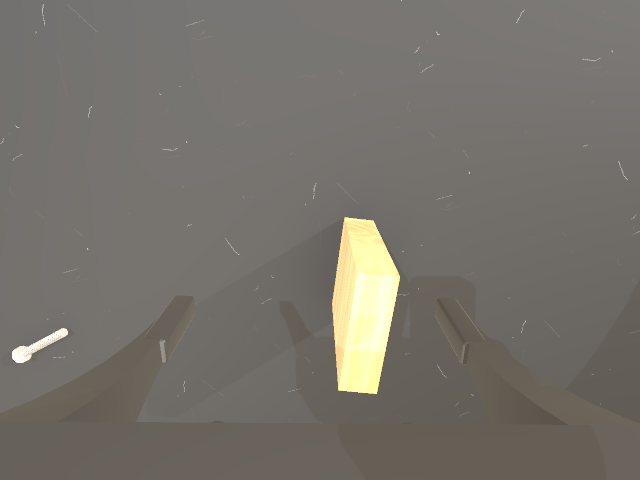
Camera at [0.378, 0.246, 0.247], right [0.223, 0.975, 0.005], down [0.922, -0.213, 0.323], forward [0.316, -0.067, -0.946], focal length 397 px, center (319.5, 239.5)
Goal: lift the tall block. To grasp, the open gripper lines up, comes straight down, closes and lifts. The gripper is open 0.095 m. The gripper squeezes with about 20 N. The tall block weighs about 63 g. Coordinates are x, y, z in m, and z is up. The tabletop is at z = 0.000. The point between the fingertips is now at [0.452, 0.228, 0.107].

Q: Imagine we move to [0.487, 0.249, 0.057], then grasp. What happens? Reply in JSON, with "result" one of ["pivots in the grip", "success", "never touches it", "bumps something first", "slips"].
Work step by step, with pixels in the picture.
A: Open fingertips: [280, 310] and [456, 311]
Their height above the table: 0.057 m
Way in: clear.
The fingers overlap it by 0.031 m from their tips.
Width at the pads: 0.020 m
Once gripped, the pads press on it head-on.
Weight: about 63 g
Center of mass: [358, 293], 0.004 m horizontally from the middle of where it's gripped
The pads can hold that.
Answer: {"result": "success"}

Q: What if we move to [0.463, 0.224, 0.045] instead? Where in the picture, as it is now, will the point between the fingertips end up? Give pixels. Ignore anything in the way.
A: [314, 271]

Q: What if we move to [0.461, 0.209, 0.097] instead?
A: [278, 322]
